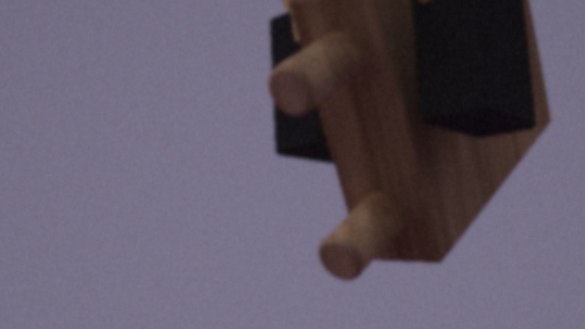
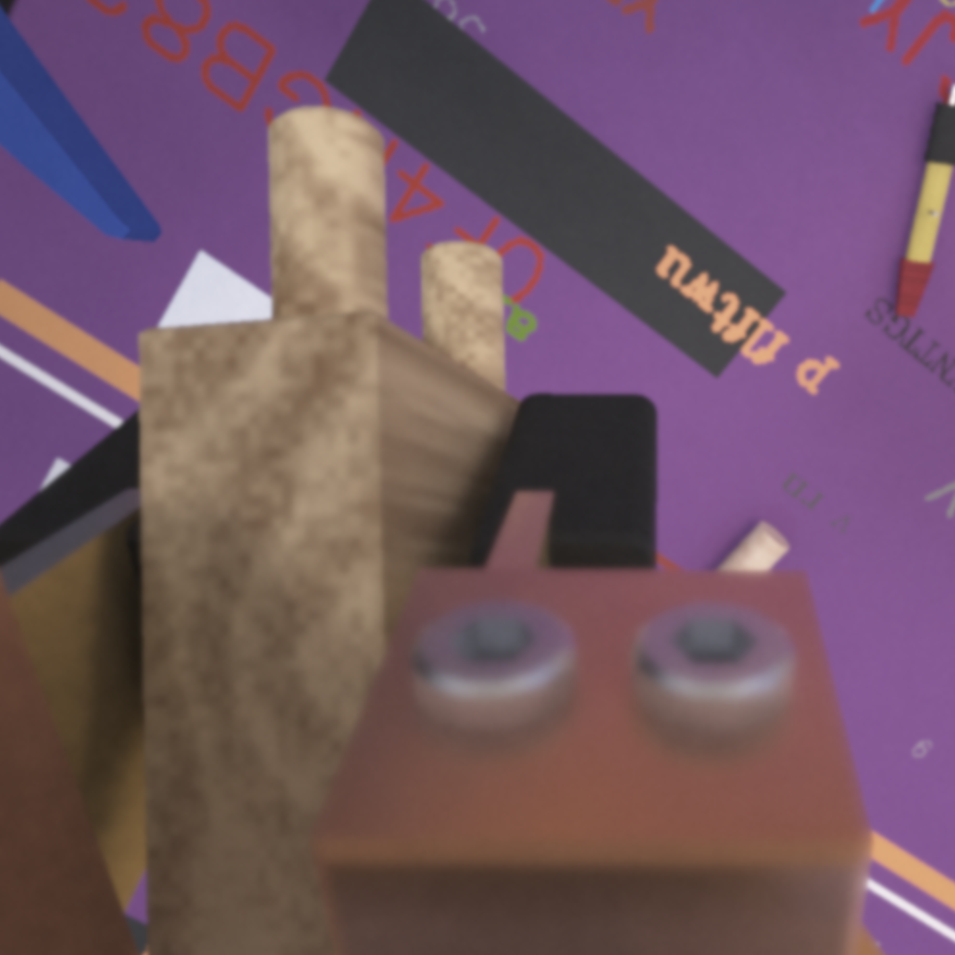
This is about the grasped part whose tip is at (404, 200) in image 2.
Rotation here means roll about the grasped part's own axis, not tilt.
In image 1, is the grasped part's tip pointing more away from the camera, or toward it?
Toward
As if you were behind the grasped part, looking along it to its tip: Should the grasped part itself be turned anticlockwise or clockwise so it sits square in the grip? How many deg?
Clockwise, 9 degrees
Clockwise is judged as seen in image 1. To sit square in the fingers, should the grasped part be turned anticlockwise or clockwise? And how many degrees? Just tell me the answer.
Anticlockwise, 9 degrees
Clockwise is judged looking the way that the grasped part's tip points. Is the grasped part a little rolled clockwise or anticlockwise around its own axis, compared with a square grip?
Anticlockwise
